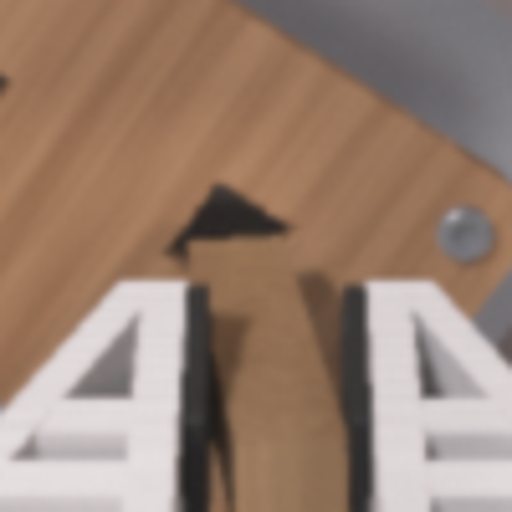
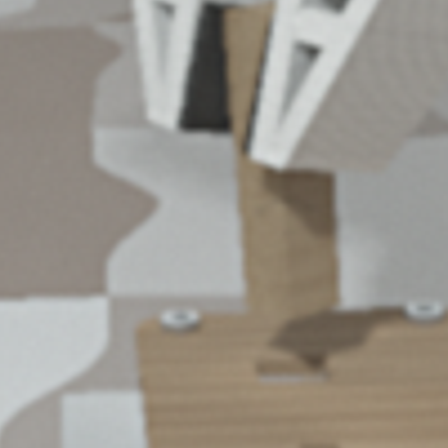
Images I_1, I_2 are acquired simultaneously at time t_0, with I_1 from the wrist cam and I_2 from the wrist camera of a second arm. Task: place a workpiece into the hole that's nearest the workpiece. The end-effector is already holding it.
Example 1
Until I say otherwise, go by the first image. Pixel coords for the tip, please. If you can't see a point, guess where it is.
(235, 283)
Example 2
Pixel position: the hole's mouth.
(230, 244)
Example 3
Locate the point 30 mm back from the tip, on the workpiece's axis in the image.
(284, 463)
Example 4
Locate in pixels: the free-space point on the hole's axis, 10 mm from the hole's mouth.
(237, 296)
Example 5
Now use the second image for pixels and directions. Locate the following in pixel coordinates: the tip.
(293, 306)
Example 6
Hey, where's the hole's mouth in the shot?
(293, 367)
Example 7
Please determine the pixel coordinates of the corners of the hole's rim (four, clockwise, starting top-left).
(255, 357), (323, 355), (332, 378), (261, 380)
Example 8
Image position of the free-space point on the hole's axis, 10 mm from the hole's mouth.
(292, 284)
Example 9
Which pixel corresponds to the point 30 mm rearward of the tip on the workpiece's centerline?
(277, 45)
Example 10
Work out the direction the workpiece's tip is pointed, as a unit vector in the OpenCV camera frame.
[0.10, 0.96, 0.27]
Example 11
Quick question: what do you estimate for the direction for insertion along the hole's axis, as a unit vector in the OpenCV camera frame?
[0.06, 0.95, 0.30]
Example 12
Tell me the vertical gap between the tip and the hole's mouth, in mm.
7.4 mm
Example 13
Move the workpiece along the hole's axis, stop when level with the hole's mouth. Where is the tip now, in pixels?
(293, 367)
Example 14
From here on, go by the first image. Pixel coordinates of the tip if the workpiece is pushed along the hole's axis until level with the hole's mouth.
(230, 244)
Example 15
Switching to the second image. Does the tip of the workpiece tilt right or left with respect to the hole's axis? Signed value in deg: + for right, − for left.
+3
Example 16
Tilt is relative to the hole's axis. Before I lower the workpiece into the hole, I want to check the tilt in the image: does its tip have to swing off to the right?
No
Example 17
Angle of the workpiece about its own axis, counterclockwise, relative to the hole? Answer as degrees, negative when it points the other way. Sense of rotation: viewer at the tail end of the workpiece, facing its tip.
+36
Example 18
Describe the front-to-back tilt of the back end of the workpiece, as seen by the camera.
Leaning away from the camera
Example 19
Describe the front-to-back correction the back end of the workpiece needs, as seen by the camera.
Leaning toward the camera
